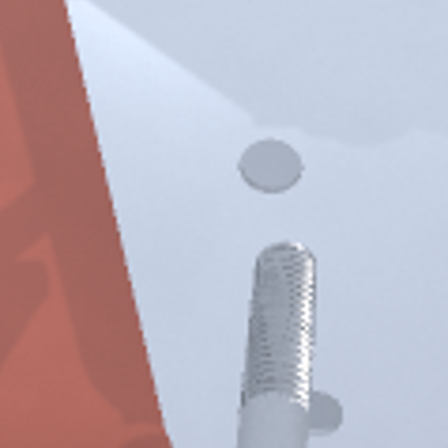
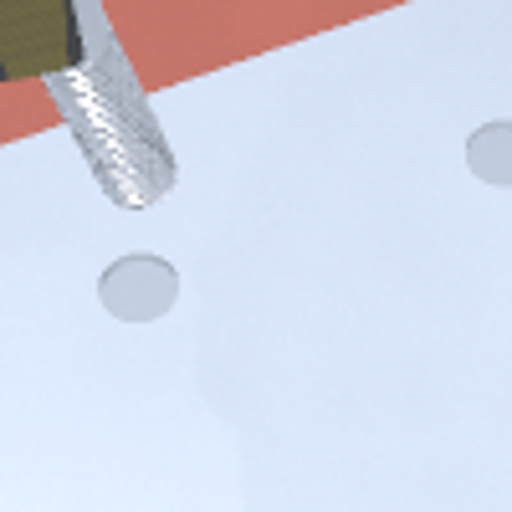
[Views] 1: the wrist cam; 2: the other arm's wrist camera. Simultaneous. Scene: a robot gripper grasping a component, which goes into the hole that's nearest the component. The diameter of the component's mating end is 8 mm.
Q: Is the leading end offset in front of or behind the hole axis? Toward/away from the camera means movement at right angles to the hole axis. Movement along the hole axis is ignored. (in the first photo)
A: In front
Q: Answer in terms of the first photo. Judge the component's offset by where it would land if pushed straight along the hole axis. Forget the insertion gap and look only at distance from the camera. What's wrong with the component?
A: Too close to the camera.
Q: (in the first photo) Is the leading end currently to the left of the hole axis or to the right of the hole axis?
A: Right
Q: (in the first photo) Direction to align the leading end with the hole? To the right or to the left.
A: Left
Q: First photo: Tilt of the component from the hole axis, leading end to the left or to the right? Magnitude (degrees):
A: Left, 0.9°
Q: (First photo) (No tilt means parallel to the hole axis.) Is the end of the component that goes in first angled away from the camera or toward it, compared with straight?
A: toward
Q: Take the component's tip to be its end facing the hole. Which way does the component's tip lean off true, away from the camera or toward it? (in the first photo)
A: Toward
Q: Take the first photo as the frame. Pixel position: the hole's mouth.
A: (271, 166)
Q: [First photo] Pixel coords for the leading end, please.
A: (286, 263)
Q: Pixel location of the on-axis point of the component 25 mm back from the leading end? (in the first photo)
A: (274, 416)
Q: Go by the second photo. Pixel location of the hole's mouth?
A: (138, 287)
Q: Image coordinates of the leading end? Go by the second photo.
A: (140, 176)
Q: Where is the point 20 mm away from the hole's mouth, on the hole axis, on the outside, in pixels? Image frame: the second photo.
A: (115, 194)
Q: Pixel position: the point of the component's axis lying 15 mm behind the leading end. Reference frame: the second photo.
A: (99, 96)
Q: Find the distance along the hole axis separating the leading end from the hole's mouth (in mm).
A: 28 mm
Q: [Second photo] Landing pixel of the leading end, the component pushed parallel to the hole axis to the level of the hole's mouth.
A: (170, 311)
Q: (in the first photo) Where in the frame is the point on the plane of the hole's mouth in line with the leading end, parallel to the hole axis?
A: (297, 150)
